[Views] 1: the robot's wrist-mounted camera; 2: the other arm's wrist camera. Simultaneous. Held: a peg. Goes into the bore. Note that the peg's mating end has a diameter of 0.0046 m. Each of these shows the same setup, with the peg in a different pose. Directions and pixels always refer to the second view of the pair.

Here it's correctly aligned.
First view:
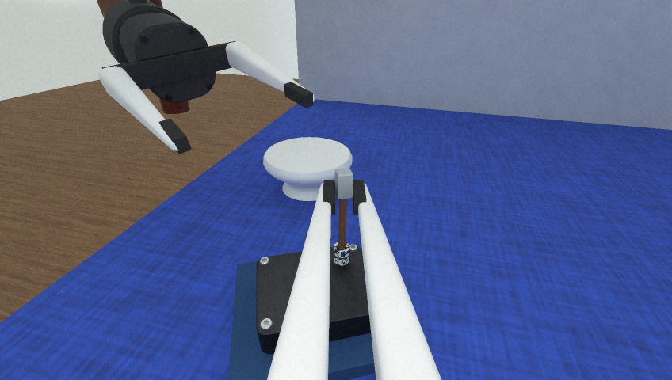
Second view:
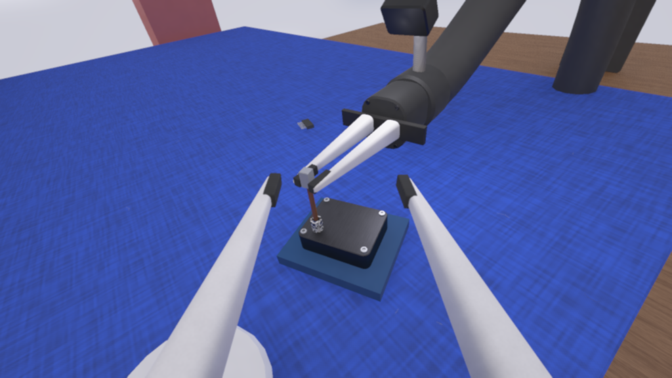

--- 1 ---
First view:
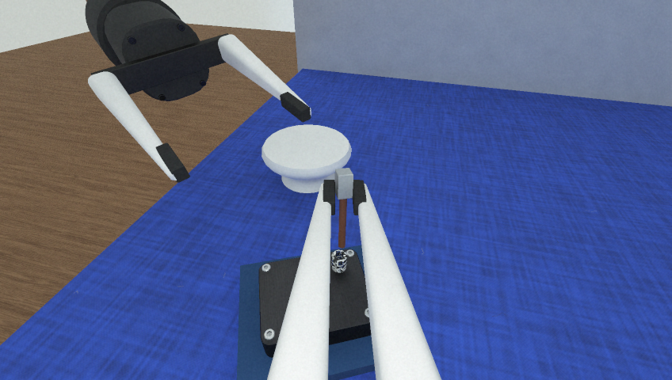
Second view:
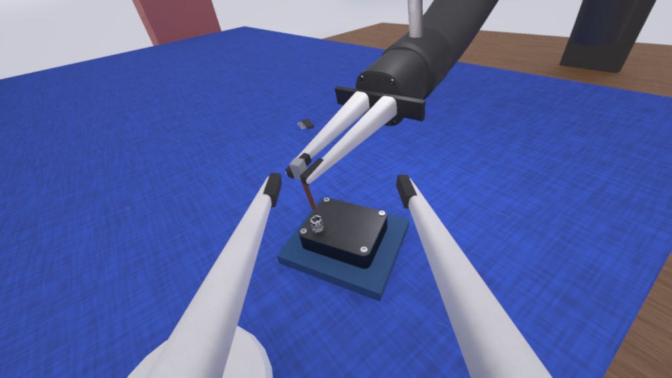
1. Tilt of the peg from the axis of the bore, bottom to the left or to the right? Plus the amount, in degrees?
Right, 6°

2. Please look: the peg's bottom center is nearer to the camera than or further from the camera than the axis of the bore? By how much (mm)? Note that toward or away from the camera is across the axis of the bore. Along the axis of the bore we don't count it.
Further, 2.1 mm
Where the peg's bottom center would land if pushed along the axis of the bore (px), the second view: (316, 217)
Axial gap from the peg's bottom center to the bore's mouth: 12.1 mm

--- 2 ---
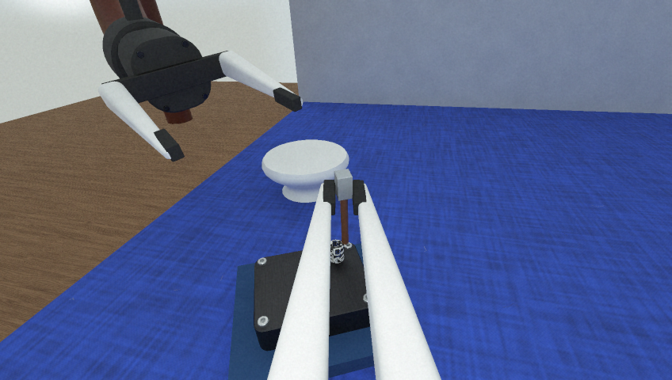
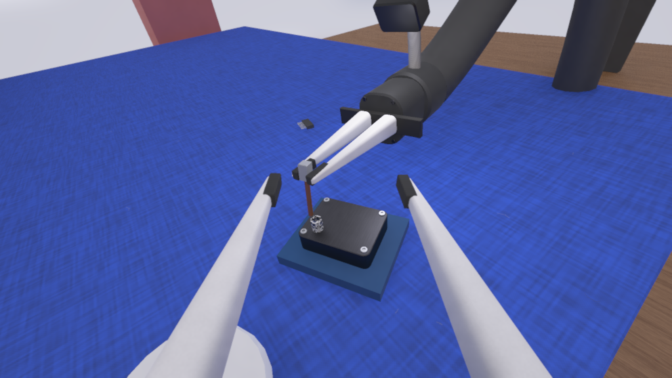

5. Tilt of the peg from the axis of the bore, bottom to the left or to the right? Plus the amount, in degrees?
Left, 5°

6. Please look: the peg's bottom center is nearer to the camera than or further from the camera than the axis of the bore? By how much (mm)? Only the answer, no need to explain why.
Further, 5.0 mm
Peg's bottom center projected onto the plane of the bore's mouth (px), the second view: (311, 216)
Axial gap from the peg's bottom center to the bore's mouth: 2.0 mm

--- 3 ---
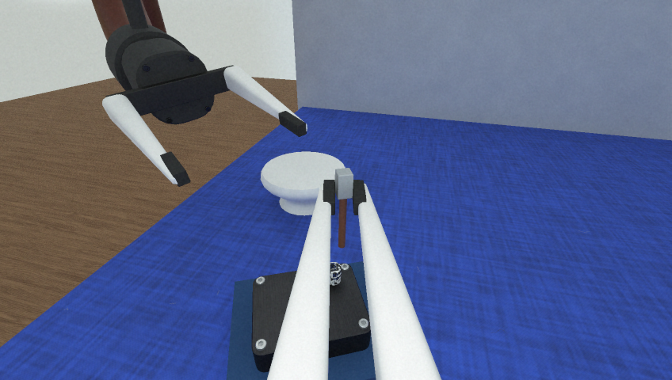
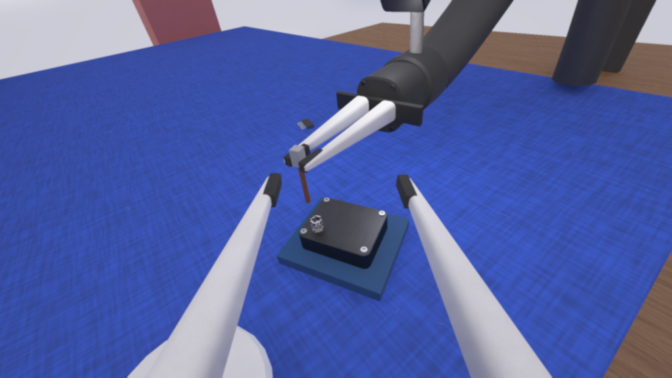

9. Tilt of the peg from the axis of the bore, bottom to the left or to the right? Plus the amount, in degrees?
0°

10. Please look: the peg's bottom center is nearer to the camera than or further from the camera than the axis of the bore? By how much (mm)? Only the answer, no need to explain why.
Further, 3.8 mm
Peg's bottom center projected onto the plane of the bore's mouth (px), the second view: (311, 217)
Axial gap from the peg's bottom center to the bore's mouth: 19.4 mm
